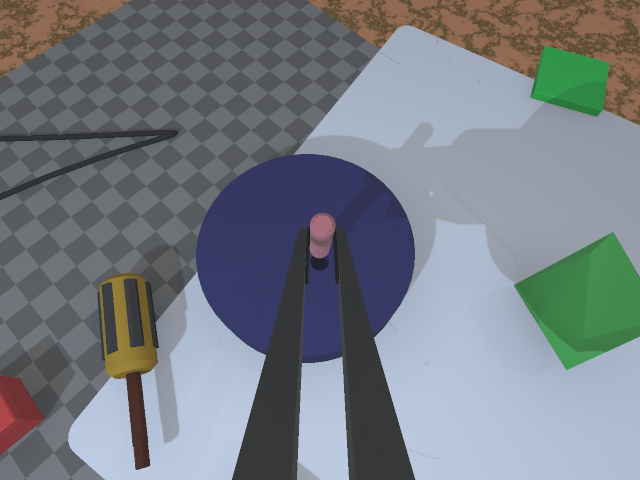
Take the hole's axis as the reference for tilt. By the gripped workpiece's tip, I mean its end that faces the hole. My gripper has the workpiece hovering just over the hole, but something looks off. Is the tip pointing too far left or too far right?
Too far left.
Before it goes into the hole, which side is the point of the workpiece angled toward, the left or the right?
It's angled toward the left.
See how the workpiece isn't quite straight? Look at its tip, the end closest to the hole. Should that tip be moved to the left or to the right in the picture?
Right
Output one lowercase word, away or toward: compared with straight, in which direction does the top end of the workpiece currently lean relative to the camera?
toward
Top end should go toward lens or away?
away
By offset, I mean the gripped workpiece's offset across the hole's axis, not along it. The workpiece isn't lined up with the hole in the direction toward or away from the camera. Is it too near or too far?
Too far
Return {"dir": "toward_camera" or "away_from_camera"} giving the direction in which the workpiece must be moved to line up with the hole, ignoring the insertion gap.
{"dir": "toward_camera"}
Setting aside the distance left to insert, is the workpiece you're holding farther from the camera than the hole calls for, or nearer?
Farther
